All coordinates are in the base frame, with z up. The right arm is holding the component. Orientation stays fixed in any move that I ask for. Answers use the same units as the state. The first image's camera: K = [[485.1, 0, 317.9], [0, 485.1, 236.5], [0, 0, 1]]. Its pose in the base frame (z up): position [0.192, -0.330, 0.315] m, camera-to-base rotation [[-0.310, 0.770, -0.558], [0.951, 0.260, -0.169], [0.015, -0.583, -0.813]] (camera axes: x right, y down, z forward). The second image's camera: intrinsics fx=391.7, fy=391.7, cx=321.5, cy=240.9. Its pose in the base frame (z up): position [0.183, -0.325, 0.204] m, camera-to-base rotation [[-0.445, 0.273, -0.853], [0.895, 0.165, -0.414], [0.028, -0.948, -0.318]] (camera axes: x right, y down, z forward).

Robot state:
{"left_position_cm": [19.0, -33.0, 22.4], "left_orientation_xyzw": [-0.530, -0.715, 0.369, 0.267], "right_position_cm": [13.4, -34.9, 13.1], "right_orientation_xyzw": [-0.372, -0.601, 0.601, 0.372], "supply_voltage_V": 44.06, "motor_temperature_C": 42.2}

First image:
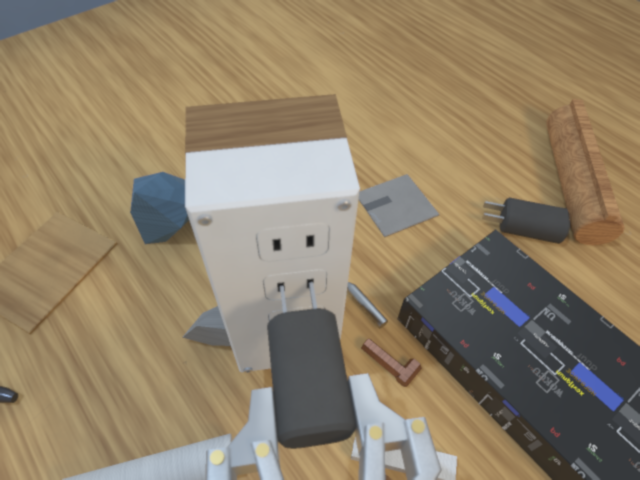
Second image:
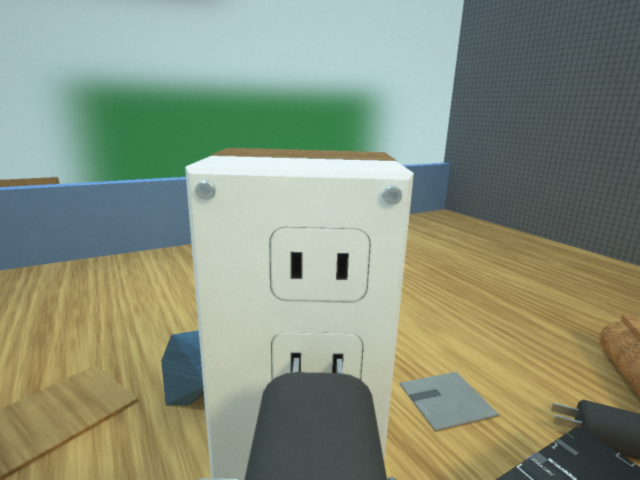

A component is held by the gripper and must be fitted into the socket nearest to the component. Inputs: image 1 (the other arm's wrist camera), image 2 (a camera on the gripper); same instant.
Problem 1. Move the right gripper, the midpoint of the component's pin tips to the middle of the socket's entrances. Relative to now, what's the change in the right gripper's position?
[-0.1, -0.1, 0.0]
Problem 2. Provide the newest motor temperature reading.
42.2 C
